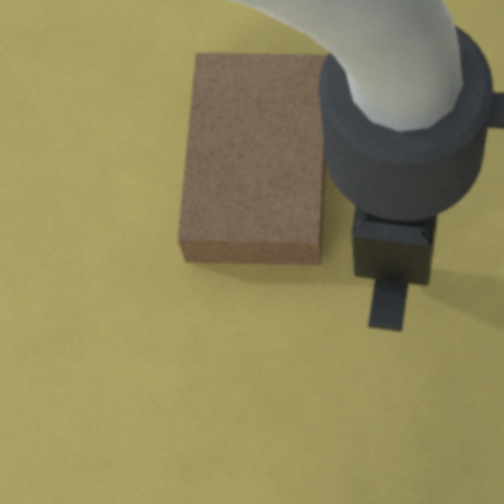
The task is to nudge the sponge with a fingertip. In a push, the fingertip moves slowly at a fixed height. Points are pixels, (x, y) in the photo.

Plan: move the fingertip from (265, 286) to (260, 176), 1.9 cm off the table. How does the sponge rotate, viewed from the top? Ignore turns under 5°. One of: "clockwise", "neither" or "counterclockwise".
neither
